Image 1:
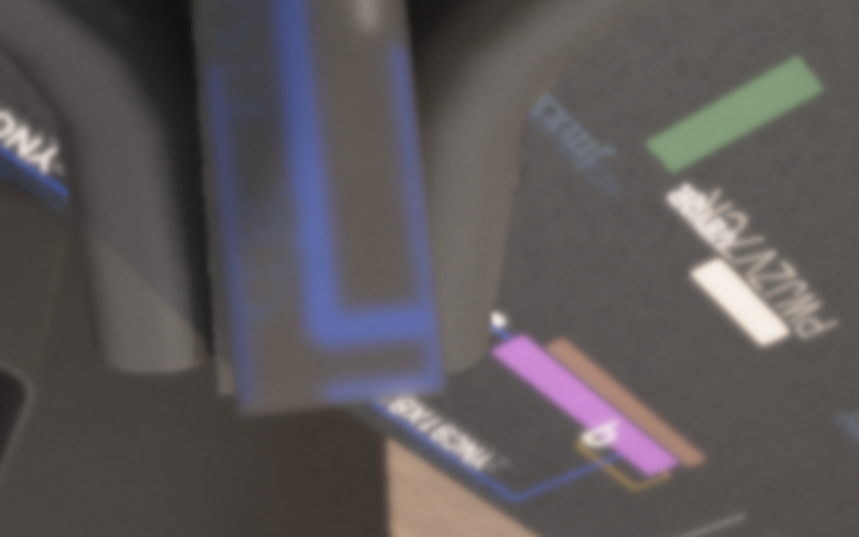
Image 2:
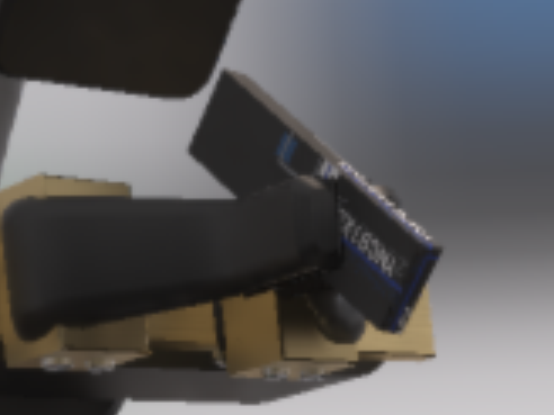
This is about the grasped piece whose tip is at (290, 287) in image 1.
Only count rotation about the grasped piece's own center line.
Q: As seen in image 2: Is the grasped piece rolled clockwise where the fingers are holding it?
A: Yes
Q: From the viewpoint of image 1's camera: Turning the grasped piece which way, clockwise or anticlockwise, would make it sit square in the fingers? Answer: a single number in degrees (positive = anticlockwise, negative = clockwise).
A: -6
